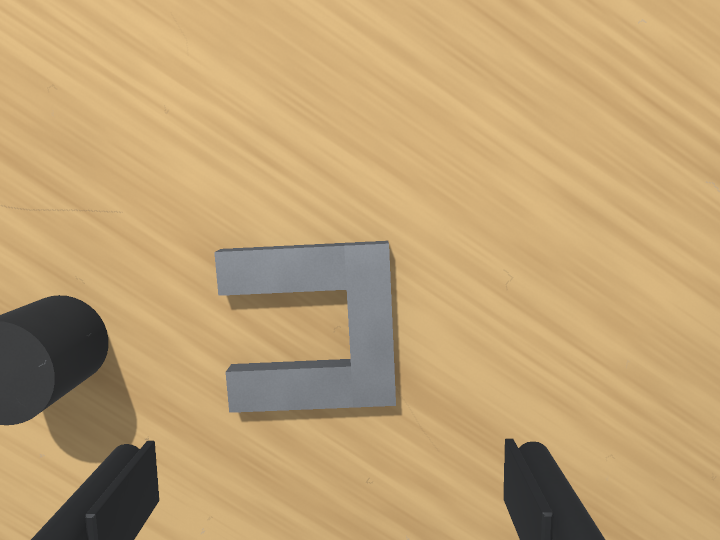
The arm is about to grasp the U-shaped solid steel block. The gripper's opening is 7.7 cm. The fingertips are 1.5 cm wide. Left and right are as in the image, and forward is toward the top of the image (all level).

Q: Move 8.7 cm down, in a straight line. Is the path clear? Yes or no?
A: Yes

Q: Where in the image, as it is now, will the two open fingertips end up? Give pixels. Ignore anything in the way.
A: (241, 352) and (450, 350)
